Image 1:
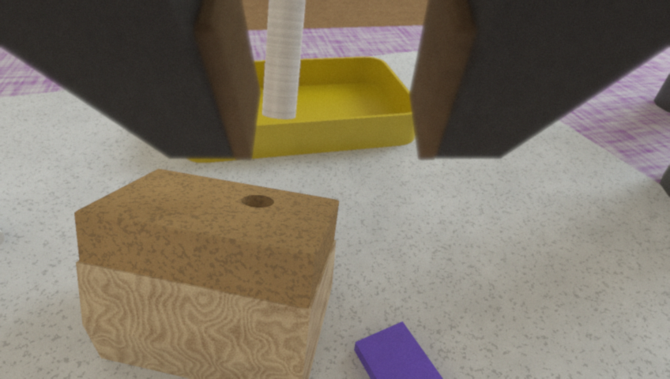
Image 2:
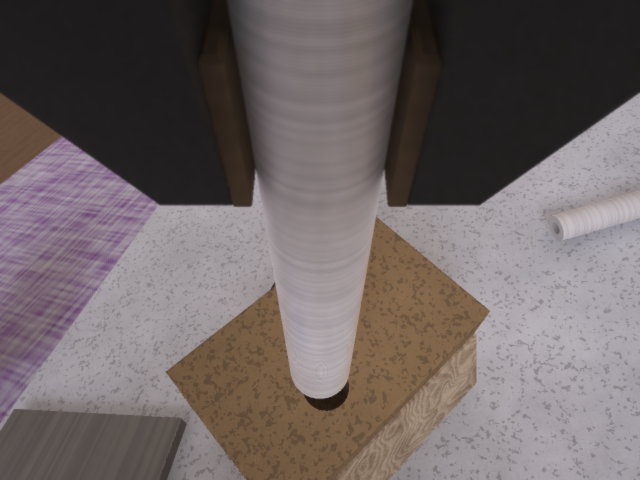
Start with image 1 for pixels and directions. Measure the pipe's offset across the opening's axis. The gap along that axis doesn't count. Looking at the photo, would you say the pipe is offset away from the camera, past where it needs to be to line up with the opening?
Yes
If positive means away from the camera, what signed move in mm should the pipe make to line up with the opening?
-1.6 mm
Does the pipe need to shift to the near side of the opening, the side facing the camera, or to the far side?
near
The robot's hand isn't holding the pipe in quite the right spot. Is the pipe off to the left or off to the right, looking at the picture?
It's off to the right.
